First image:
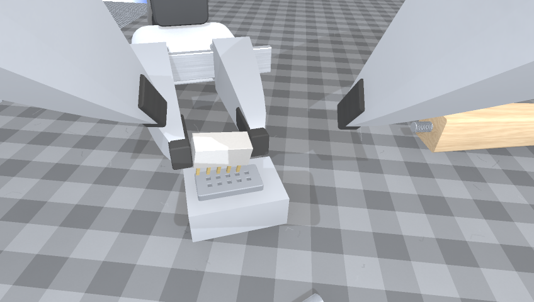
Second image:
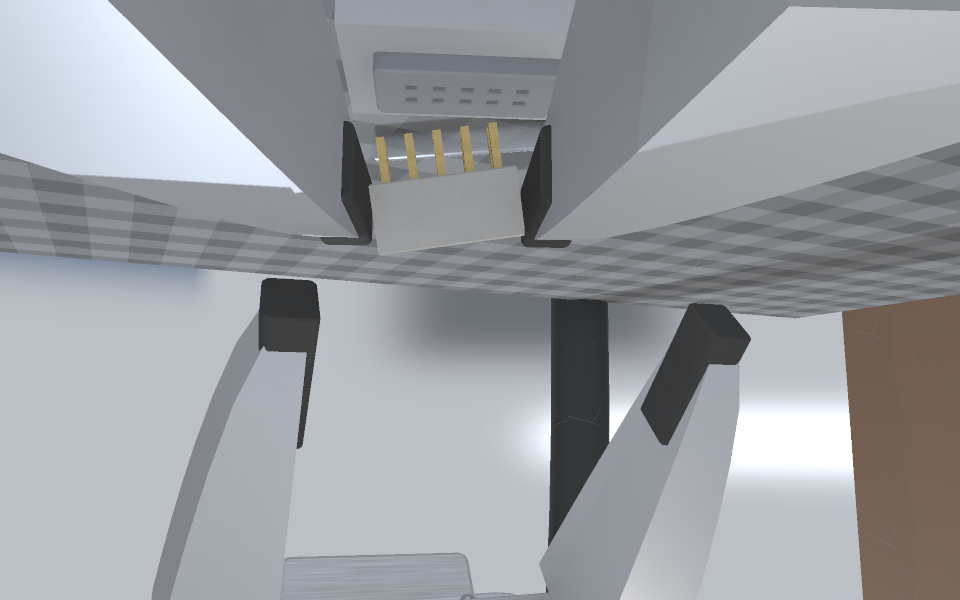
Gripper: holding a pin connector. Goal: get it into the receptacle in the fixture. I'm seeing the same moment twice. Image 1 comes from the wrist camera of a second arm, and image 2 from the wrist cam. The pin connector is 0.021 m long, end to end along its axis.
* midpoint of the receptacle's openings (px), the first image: (228, 178)
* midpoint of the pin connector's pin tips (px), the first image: (217, 168)
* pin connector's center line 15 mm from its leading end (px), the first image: (221, 148)
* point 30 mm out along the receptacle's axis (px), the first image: (226, 130)
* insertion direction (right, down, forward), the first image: [-0.03, 0.80, 0.60]
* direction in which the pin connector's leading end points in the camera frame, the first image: [-0.24, 0.66, 0.71]
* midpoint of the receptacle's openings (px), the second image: (465, 96)
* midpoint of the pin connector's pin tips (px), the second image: (436, 132)
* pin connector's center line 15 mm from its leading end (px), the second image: (447, 214)
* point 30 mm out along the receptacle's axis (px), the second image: (464, 254)
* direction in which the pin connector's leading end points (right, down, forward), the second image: [-0.13, -0.99, -0.09]
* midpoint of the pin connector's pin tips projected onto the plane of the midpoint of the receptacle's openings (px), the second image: (436, 94)
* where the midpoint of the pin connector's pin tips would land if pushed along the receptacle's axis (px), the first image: (217, 179)
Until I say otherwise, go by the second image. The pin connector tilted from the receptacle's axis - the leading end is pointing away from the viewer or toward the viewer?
toward
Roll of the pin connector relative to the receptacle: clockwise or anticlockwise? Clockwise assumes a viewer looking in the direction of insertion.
anticlockwise
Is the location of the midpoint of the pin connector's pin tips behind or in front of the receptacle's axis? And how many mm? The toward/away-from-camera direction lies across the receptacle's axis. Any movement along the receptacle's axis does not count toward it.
in front, 0.9 mm
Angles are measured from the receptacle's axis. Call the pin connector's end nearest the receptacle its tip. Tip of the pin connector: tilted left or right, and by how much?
Left by 8°
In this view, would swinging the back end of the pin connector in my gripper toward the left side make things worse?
No
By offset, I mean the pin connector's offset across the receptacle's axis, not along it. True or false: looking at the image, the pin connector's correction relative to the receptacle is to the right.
True
